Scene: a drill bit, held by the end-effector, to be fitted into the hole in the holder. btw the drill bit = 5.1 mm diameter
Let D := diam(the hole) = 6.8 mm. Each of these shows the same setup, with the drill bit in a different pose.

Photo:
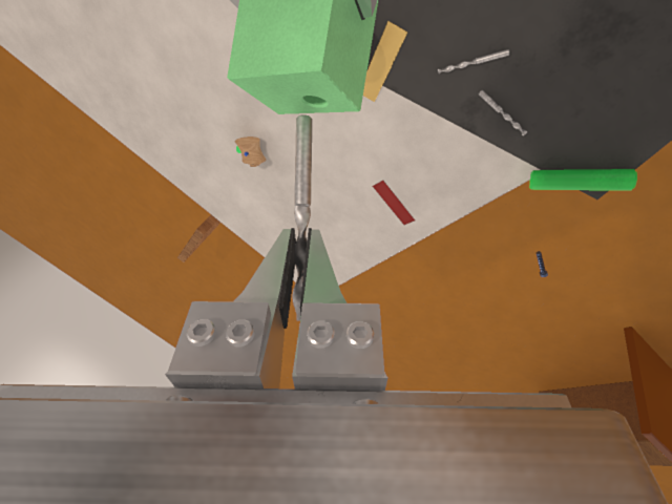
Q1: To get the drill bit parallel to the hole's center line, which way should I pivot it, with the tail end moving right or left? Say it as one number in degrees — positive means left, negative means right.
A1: 7.8

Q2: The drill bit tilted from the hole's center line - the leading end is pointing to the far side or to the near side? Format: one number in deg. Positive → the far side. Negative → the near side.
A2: 4.4

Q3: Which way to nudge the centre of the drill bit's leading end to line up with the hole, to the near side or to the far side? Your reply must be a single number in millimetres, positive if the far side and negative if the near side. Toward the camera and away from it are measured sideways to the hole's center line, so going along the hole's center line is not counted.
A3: -9

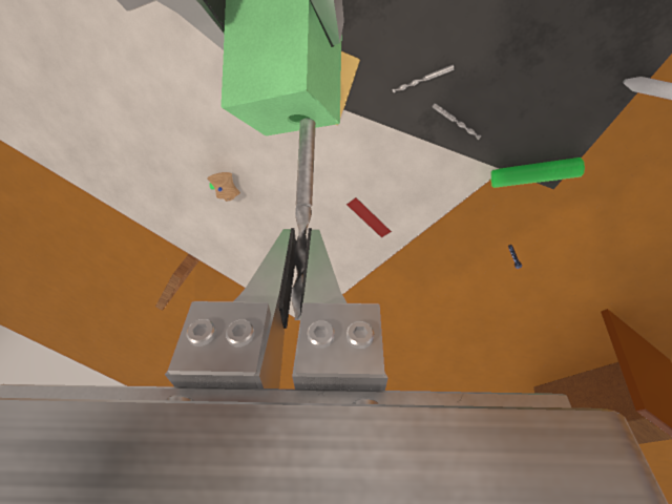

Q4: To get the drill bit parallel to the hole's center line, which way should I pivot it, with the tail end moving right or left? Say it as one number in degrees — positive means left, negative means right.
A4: -1.2

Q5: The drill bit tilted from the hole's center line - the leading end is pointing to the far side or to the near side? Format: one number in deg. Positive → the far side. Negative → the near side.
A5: 3.1

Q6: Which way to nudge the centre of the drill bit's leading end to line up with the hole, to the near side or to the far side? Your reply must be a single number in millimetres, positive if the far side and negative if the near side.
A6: 3

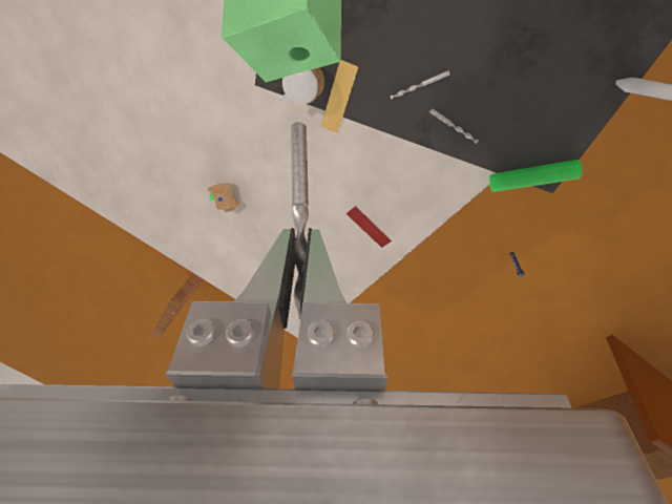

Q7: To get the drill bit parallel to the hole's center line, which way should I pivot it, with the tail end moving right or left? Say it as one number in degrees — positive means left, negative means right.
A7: 2.9

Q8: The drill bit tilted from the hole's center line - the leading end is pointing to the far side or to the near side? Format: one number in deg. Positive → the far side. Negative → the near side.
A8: 2.8

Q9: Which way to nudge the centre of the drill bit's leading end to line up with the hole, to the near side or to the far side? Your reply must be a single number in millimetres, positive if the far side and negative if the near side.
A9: -4

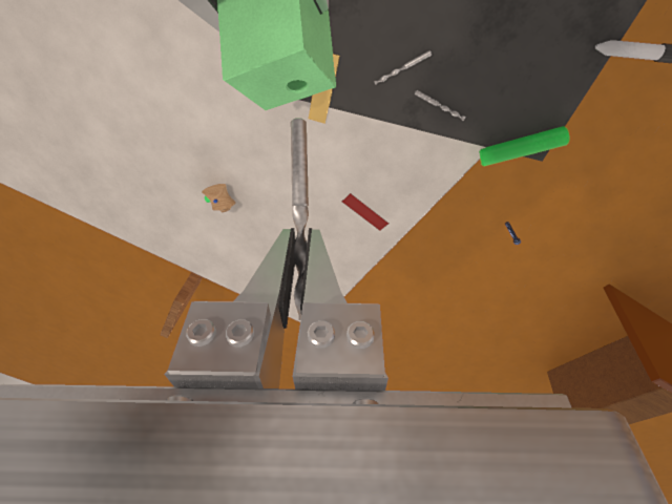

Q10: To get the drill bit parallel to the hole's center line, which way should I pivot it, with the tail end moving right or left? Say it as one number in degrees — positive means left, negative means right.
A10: -3.7

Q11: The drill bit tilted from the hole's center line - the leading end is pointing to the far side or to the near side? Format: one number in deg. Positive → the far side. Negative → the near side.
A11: 0.9

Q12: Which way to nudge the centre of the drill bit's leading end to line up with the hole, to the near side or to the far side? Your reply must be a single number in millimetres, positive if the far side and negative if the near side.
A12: 7

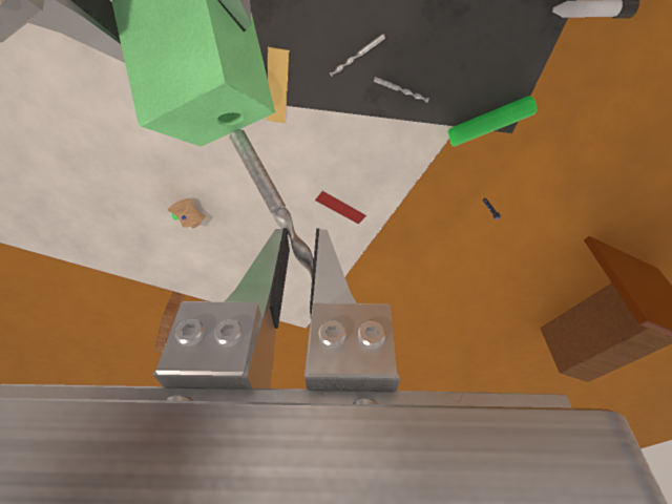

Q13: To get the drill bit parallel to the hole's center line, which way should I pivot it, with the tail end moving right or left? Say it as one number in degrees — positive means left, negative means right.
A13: 15.1

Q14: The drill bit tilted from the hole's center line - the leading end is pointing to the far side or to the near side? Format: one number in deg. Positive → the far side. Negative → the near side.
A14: 3.1

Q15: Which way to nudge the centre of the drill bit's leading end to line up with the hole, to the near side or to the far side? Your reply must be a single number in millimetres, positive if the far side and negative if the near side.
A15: -6
